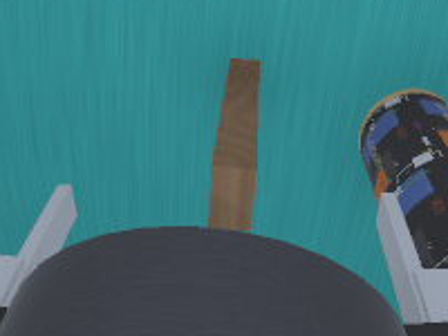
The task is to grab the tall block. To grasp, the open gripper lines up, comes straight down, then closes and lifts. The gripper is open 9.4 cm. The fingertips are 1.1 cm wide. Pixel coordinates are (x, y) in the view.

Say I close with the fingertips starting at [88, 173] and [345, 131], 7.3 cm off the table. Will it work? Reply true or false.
true
